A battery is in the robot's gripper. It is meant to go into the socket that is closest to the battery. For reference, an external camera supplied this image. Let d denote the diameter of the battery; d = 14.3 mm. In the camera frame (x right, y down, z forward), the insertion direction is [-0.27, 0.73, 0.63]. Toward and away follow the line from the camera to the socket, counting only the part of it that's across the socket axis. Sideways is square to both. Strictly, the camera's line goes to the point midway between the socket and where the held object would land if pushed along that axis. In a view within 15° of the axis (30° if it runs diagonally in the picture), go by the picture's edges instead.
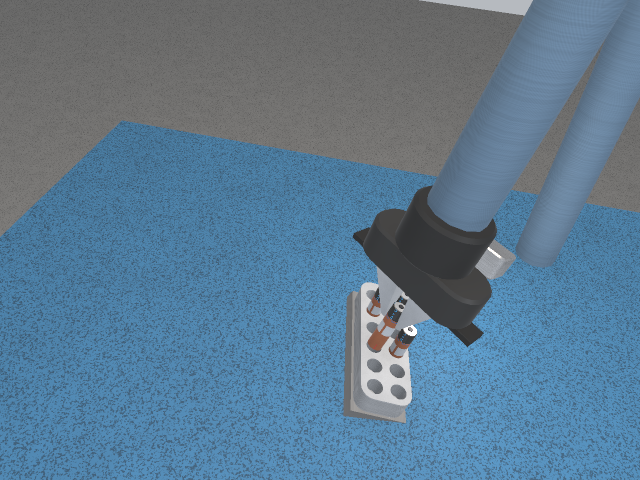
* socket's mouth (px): (374, 346)
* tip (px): (374, 344)
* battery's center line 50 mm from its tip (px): (400, 307)
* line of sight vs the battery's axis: 54°
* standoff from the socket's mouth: 4 mm
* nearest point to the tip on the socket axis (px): (375, 343)
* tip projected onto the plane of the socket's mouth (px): (372, 347)
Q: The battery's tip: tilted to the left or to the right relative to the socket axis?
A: left
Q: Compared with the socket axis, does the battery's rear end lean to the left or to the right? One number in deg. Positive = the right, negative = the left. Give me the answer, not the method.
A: 4
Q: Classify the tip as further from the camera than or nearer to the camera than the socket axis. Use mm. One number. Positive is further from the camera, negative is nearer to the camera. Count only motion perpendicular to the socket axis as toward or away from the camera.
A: -2
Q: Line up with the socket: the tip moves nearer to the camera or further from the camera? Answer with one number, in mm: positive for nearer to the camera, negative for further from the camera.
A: -2
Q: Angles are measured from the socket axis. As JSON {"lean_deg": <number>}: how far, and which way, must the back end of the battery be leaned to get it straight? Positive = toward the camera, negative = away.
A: {"lean_deg": 11}
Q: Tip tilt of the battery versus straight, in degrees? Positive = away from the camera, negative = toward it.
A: -11°
